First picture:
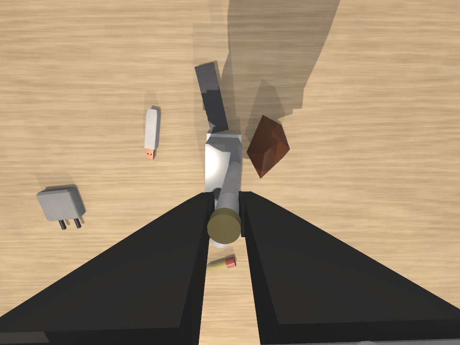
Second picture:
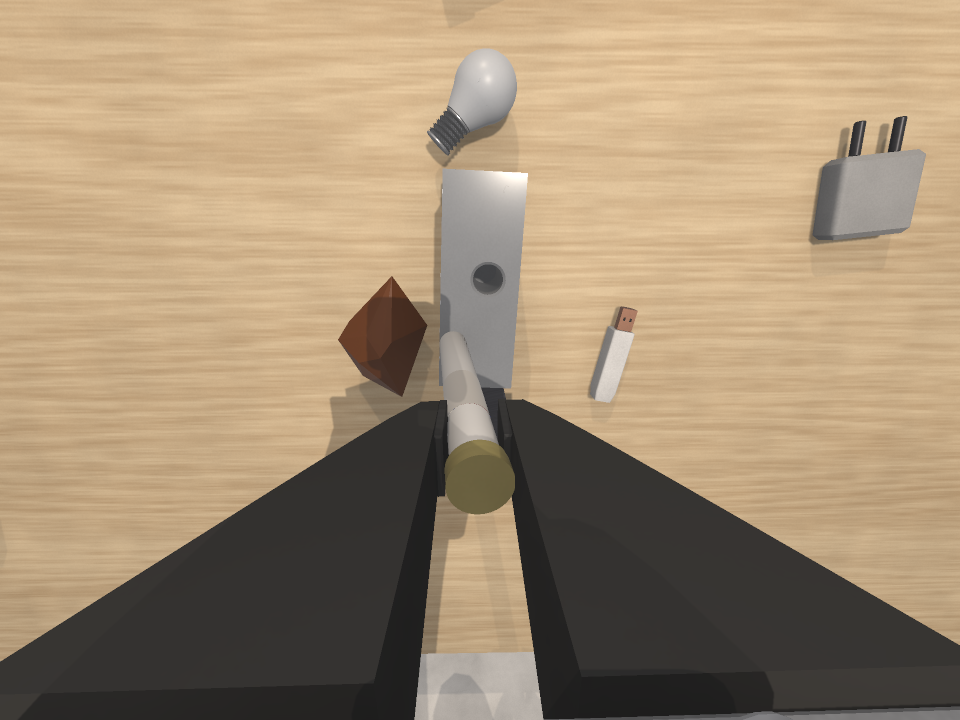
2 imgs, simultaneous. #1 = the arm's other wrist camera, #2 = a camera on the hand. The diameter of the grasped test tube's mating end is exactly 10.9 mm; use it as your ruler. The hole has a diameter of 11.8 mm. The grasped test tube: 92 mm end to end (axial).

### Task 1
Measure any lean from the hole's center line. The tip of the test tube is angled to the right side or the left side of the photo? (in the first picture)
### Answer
It is angled to the right side.
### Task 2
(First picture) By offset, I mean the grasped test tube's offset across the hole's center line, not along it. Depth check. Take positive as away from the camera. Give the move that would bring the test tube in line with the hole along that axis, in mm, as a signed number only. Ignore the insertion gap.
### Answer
+25.1
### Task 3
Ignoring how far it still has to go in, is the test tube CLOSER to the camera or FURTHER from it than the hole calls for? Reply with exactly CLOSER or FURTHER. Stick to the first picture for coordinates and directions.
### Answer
CLOSER
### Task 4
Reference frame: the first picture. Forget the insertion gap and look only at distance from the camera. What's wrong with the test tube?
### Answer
Too close to the camera.
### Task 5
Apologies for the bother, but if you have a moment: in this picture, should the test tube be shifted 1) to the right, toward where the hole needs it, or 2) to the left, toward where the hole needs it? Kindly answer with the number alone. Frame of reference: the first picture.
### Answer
2
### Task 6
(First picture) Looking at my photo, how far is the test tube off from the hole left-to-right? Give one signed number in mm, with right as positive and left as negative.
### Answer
+14.6 mm
